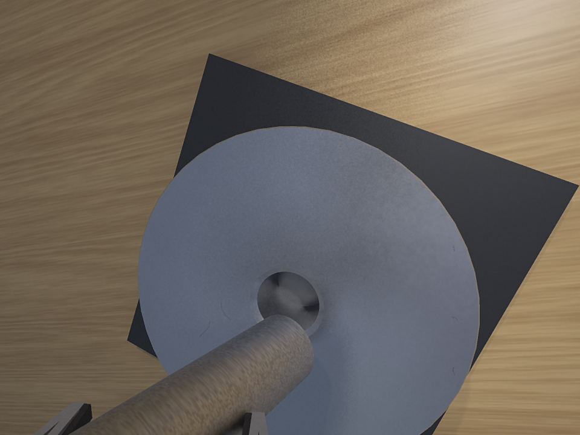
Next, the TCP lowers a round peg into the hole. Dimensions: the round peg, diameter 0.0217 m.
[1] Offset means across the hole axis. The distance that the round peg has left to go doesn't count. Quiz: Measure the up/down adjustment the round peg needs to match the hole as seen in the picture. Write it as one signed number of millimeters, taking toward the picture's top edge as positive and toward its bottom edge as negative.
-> +8.0 mm
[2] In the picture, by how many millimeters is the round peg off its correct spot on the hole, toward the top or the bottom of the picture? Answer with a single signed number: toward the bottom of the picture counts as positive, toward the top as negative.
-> +8.0 mm
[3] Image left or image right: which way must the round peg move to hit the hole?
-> Image left
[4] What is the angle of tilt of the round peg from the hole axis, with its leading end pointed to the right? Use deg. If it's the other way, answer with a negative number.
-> 18.6
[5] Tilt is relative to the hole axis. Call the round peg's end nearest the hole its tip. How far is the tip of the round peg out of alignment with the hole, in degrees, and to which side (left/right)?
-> 18.6 degrees, right
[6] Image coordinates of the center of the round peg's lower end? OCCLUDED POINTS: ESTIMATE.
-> (284, 347)
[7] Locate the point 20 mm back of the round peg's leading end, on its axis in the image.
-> (241, 379)
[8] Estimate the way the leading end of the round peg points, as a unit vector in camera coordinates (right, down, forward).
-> [0.56, -0.13, 0.81]
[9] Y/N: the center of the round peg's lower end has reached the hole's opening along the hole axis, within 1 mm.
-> No
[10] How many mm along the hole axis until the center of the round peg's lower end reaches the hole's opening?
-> 14.3 mm
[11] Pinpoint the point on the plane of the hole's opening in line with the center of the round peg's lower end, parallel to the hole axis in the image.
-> (296, 327)
